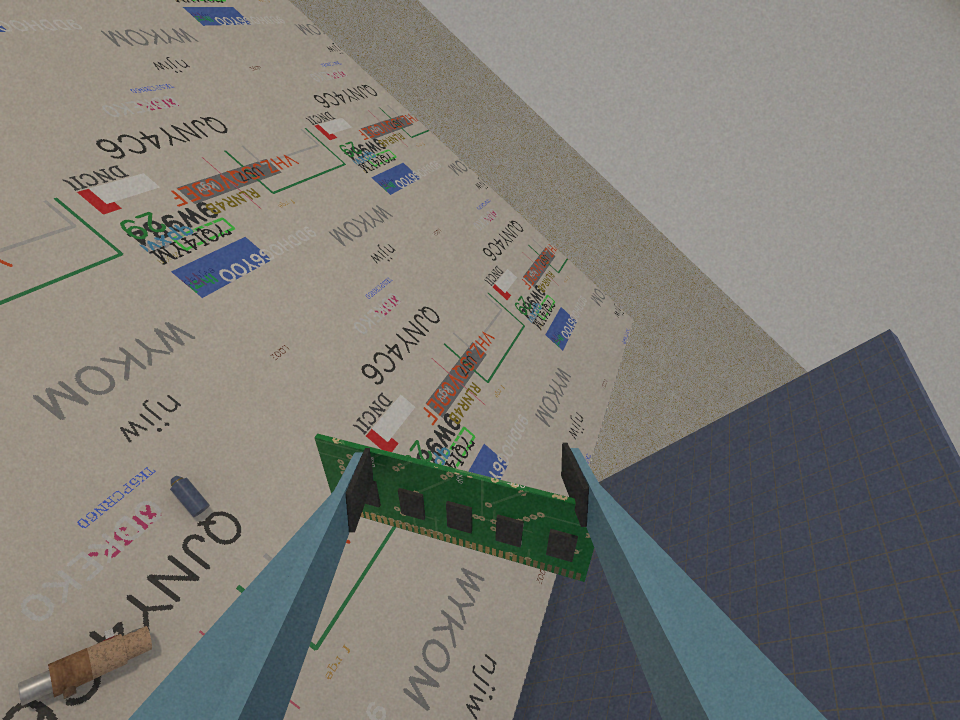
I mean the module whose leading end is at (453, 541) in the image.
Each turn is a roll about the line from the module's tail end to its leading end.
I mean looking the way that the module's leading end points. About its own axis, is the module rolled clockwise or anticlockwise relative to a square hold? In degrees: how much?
Clockwise, 19.0°
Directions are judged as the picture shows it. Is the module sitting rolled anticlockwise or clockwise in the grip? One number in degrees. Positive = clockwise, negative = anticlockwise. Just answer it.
19.0
